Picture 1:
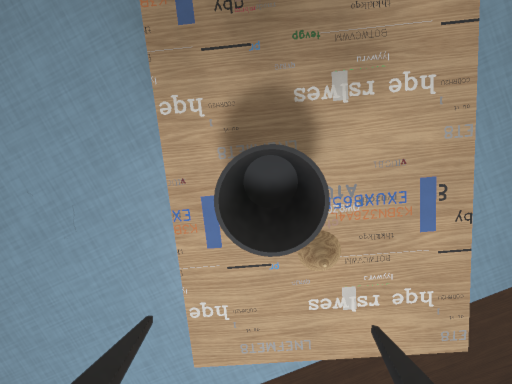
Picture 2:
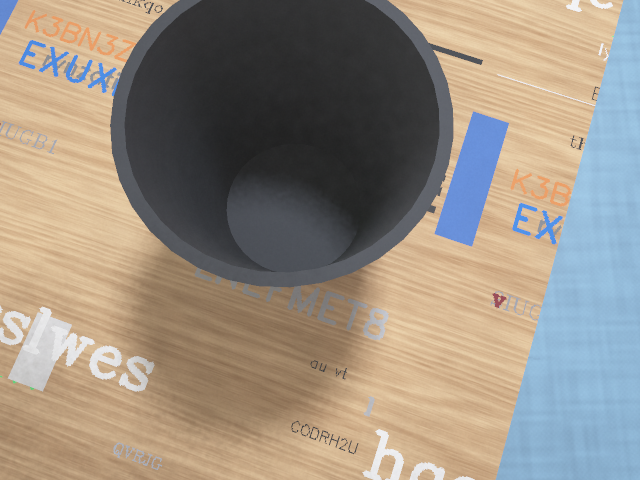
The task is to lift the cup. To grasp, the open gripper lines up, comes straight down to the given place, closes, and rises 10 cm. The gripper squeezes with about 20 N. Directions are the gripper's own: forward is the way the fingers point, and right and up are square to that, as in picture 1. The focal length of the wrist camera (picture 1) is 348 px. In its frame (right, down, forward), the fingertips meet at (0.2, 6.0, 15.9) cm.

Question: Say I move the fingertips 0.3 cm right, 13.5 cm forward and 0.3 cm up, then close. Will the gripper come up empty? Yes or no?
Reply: Yes

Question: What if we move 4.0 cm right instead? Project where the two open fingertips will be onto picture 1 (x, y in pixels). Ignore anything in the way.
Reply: (239, 322) and (460, 332)

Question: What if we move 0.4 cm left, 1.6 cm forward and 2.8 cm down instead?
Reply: (156, 350) and (348, 359)

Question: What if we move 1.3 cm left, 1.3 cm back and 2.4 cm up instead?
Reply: (108, 283) and (352, 293)

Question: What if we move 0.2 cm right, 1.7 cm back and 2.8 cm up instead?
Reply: (141, 280) and (396, 290)
